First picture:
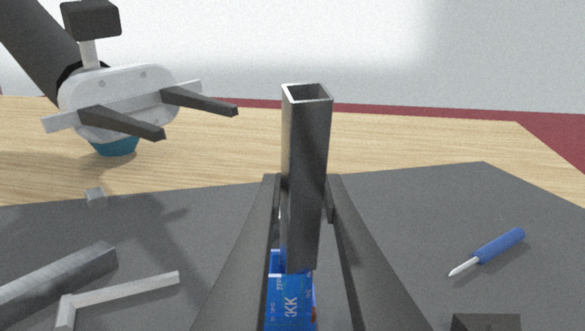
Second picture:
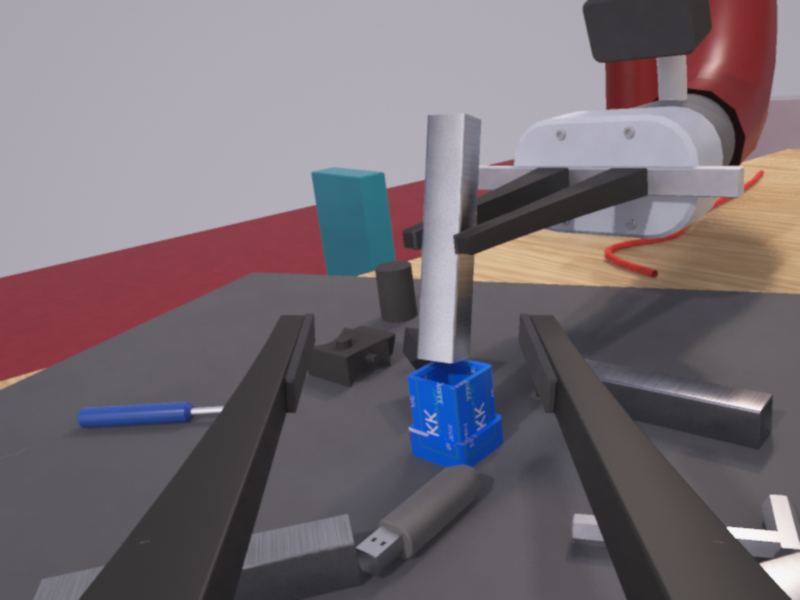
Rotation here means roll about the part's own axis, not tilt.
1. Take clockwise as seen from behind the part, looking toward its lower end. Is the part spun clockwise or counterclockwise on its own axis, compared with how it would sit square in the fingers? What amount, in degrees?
counterclockwise, 14°
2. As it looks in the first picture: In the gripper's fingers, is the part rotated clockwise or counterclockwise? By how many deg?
counterclockwise, 14°
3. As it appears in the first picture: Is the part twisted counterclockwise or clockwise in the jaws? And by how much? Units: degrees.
counterclockwise, 14°
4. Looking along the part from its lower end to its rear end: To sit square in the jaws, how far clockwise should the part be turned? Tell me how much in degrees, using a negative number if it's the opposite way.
-14
